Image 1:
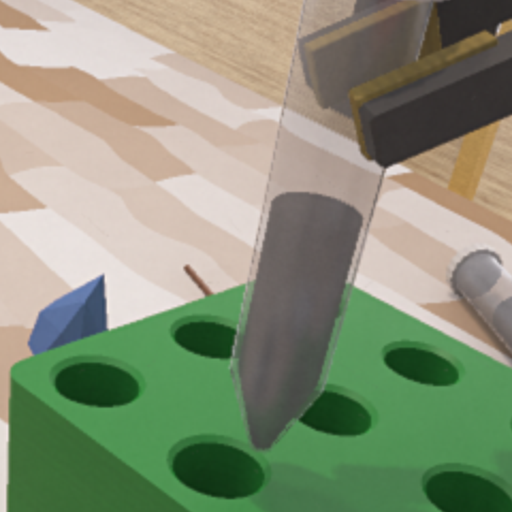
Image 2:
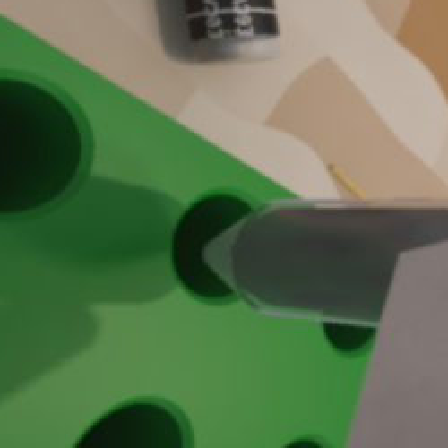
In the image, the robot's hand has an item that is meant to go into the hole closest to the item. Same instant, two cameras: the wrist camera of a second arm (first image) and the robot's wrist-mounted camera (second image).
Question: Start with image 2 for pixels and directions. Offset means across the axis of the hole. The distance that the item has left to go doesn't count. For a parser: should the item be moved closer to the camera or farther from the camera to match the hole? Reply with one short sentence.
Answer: It should be moved farther from the camera.
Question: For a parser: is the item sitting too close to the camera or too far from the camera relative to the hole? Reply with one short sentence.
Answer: It is too close to the camera.
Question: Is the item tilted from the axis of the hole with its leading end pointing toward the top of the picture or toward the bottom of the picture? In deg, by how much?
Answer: 0°
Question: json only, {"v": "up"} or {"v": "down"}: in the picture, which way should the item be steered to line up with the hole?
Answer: {"v": "up"}
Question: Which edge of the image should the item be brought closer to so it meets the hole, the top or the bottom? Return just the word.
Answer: top
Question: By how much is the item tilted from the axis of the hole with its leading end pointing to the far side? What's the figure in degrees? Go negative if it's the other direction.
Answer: 0
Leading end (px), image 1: [260, 446]
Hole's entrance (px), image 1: [219, 465]
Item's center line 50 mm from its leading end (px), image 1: [297, 290]
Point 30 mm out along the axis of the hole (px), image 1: [237, 380]
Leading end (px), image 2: [215, 253]
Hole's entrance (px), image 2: [225, 245]
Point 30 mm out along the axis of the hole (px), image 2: [302, 249]
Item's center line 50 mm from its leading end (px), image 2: [363, 260]
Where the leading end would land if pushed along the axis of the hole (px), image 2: [188, 252]
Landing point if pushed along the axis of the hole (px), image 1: [253, 474]
